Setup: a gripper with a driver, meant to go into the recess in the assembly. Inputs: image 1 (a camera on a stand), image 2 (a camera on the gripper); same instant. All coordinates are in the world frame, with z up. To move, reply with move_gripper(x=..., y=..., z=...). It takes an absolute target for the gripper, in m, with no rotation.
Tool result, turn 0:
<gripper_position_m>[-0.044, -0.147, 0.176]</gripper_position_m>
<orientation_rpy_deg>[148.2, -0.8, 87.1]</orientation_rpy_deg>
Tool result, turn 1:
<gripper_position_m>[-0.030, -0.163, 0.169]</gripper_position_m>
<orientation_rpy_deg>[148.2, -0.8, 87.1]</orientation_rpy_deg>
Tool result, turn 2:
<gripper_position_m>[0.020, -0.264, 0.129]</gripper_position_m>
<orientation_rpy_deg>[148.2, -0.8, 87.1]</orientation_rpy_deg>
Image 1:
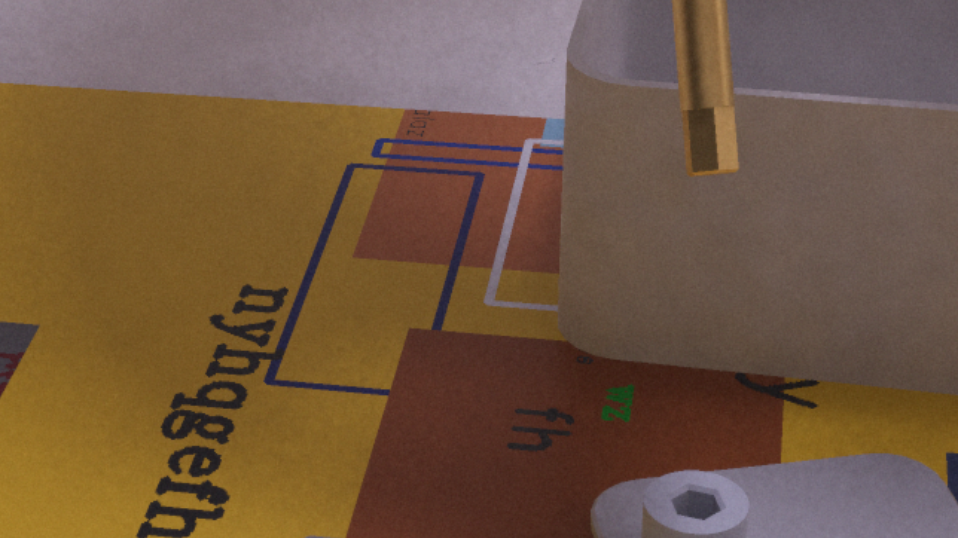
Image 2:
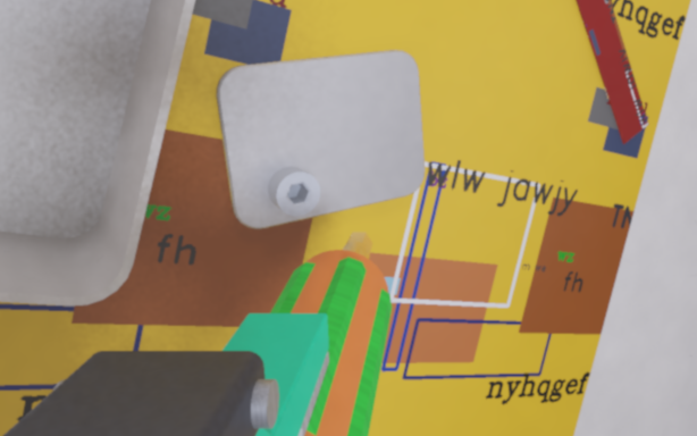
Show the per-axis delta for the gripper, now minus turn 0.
[0.064, -0.117, -0.047]
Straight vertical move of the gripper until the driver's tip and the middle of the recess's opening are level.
move_gripper(x=0.020, y=-0.264, z=0.067)
